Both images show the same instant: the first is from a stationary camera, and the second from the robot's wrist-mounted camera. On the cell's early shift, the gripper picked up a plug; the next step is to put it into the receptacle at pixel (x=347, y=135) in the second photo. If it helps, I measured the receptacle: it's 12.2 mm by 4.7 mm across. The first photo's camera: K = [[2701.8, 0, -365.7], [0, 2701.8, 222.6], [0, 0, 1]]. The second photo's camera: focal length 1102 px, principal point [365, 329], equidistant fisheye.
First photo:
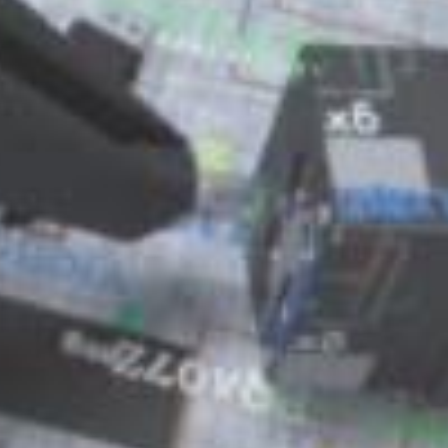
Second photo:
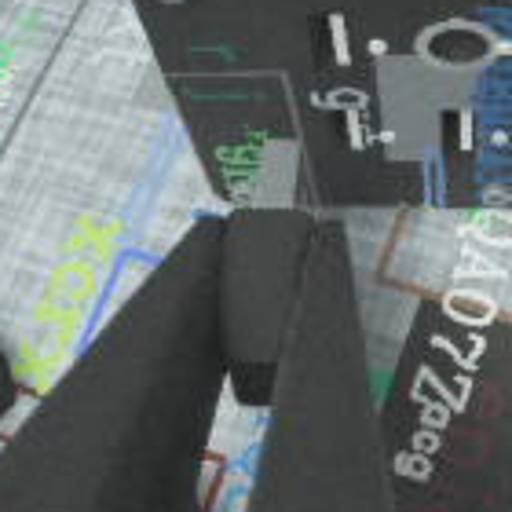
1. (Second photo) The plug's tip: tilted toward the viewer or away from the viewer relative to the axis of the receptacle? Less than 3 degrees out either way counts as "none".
away
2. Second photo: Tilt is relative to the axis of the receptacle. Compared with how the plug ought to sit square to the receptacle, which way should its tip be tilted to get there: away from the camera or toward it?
Toward it
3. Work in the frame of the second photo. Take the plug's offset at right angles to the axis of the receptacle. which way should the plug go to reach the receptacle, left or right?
right
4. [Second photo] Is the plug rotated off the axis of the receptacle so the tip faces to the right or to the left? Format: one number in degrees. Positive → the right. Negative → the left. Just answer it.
1
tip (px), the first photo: [239, 199]
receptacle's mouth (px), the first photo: [273, 236]
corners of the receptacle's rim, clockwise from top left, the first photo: [279, 208], [282, 227], [267, 264], [264, 245]
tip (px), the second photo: [286, 169]
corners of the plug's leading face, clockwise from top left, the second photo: [264, 137], [301, 138], [307, 199], [272, 198]
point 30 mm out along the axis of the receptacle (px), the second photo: [332, 357]
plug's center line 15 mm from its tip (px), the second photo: [273, 270]
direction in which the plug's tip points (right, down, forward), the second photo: [0.06, -0.86, 0.50]
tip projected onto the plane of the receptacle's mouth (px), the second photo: [291, 123]
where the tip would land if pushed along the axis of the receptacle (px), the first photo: [272, 200]
